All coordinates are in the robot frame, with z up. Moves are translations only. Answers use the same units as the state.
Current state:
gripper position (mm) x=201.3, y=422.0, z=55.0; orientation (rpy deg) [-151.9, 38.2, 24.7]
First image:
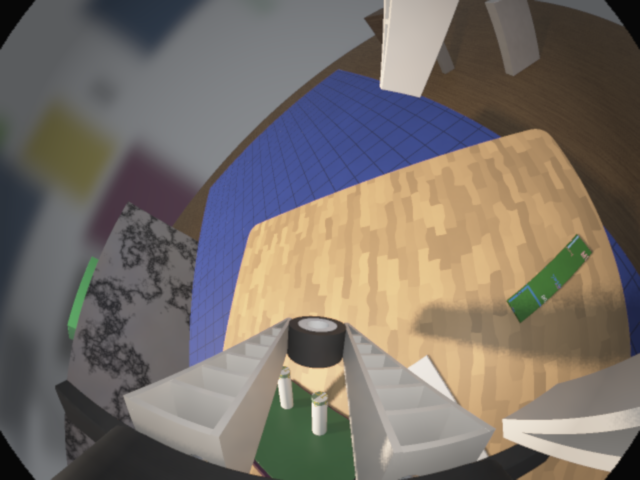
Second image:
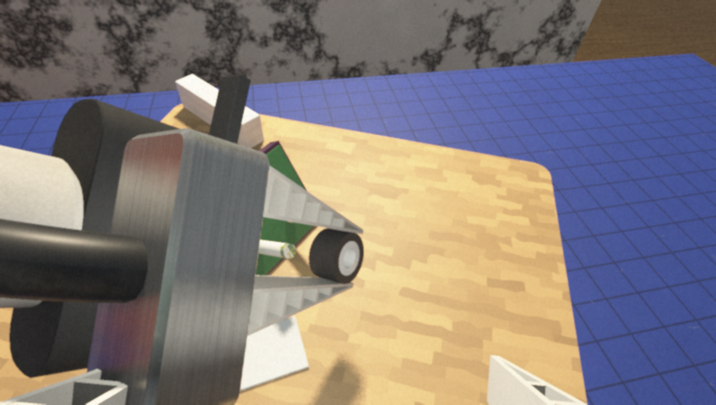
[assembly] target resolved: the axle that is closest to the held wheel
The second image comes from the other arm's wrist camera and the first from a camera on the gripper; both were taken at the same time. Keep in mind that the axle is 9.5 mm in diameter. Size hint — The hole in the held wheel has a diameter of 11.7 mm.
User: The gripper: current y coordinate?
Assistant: 422.0 mm

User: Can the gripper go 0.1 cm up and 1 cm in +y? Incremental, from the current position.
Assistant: x=0.0, y=10.0, z=1.0
